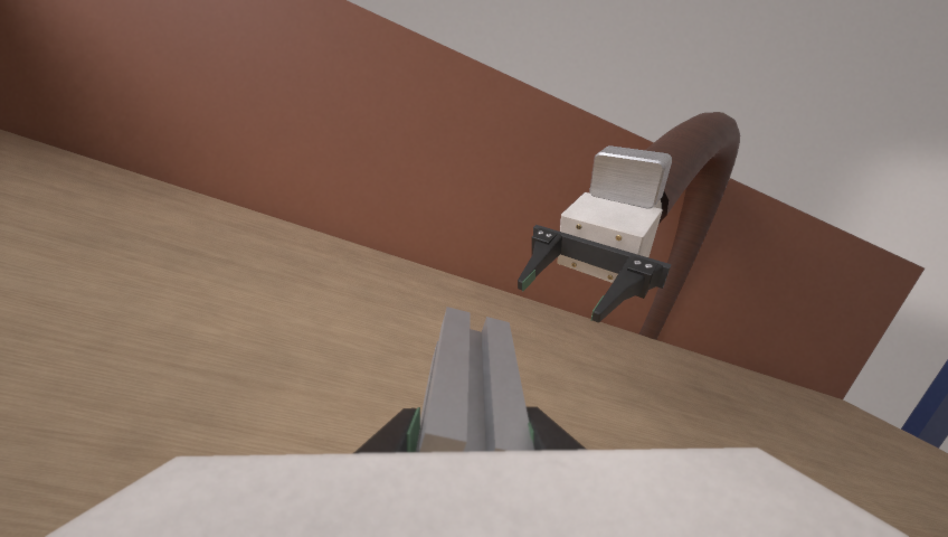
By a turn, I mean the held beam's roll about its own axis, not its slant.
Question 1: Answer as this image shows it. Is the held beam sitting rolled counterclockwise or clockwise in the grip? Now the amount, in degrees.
Clockwise, 15.7 degrees
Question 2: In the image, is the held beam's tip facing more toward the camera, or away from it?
Away
